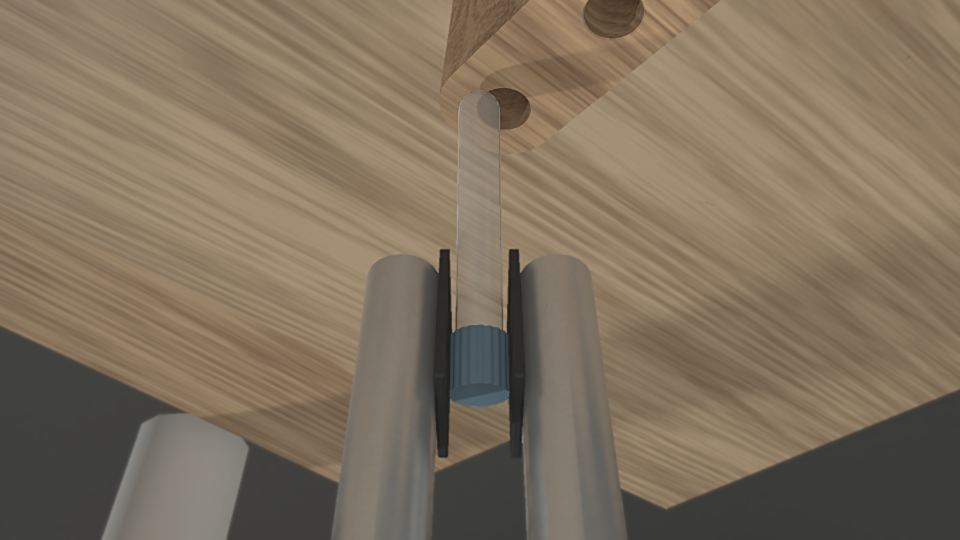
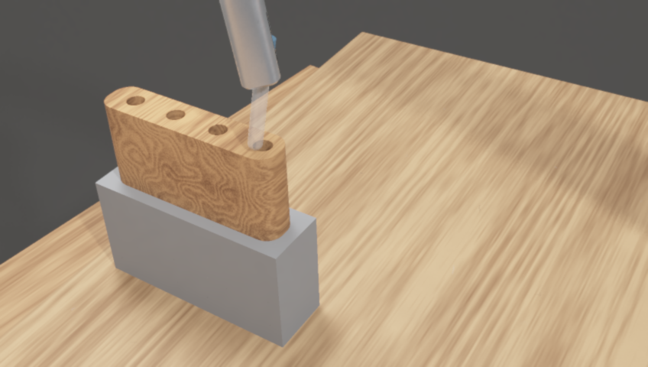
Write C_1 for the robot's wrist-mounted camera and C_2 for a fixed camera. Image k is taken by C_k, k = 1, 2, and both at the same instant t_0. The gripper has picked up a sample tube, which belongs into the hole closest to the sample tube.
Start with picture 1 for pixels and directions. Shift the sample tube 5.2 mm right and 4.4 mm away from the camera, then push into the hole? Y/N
No. Swing the sample tube's rear end 4° left and 9° towards the camera, pivoting on its tip. Then make that move, and push it straight in.
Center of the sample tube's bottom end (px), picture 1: (479,95)
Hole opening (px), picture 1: (503,110)
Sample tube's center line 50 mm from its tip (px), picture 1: (479,319)
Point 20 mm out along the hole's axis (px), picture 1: (499,179)
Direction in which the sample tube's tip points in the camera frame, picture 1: [0.00, -0.86, 0.50]
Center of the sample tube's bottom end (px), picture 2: (254,149)
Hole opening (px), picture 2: (262,145)
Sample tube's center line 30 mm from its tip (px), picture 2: (259,99)
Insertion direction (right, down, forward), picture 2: [0.02, 0.80, 0.60]
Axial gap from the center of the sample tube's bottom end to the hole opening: 1.4 mm
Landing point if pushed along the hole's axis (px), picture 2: (254,151)
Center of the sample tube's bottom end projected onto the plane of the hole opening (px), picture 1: (479,90)

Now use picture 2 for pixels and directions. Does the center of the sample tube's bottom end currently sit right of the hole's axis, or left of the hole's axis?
Left

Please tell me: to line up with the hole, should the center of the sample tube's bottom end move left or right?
Right

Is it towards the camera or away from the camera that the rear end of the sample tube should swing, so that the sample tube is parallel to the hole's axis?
Towards

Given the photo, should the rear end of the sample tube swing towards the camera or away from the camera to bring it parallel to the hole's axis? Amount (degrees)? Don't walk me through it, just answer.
Towards, 4°

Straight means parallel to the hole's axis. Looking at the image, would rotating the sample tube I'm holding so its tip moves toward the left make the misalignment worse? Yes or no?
Yes

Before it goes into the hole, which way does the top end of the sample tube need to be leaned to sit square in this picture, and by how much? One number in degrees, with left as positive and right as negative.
9°
